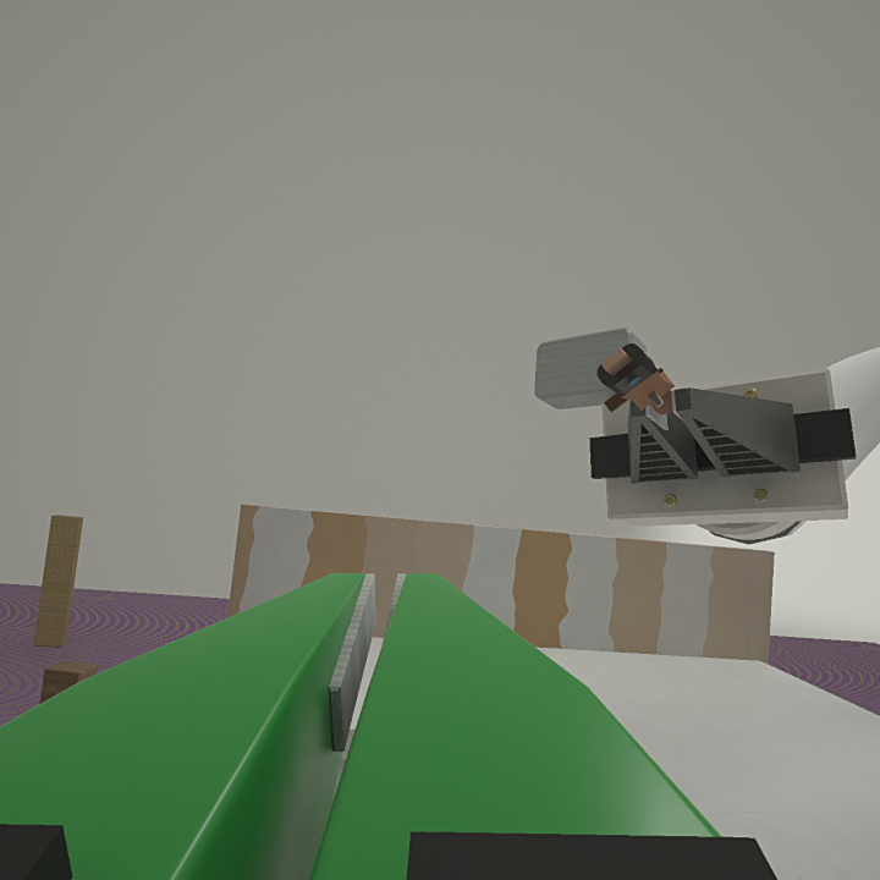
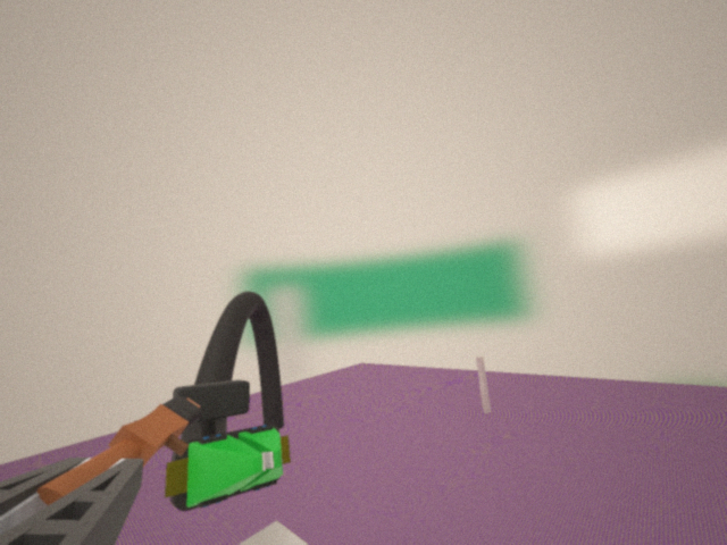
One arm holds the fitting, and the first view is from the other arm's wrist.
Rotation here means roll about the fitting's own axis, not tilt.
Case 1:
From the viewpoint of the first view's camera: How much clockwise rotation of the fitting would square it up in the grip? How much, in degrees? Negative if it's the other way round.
+30
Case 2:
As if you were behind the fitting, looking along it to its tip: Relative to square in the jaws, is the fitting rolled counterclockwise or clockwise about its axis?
Clockwise
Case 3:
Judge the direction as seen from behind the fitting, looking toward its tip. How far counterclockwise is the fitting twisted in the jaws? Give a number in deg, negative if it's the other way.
-30
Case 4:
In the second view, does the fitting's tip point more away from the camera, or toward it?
Away
